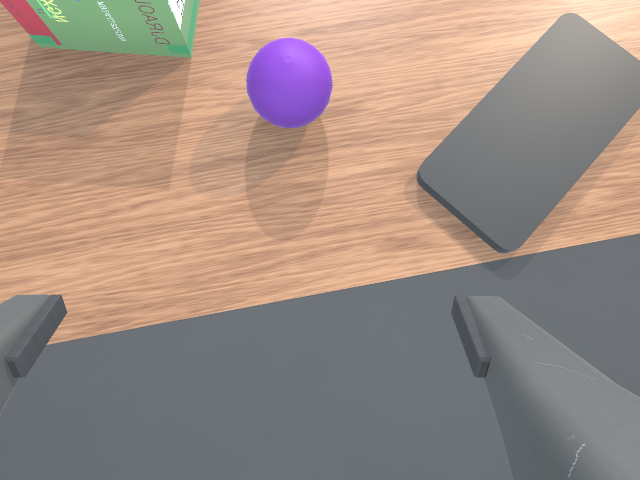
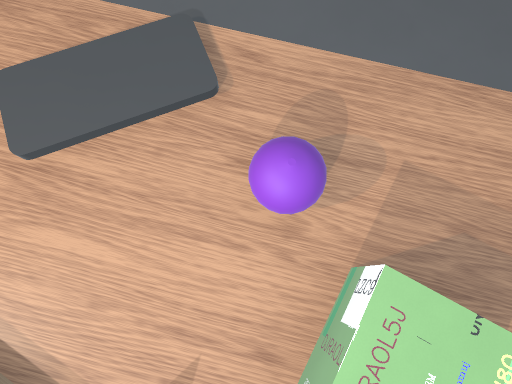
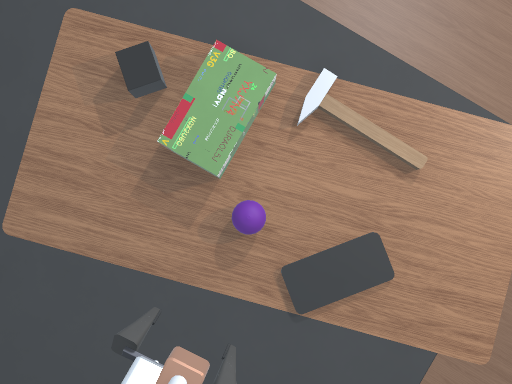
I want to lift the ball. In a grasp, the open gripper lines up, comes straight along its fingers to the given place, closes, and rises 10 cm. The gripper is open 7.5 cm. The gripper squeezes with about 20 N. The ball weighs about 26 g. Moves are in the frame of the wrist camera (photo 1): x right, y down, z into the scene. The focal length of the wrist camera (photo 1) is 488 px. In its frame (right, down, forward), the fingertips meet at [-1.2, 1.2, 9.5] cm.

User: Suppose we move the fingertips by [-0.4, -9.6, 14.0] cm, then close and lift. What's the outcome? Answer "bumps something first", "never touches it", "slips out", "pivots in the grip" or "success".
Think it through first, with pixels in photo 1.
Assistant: Open fingertips: [208, 65] and [364, 66]
Their height above the table: 3.6 cm
Way in: clear.
The fingers overlap it by 1.1 cm from their tips.
They meet a corner or a slope.
That's too steep for friction to hold.
Answer: slips out

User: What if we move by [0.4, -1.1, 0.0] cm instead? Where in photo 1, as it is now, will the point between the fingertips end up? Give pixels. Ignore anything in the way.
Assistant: [280, 246]

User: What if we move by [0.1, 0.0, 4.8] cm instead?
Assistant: [282, 281]
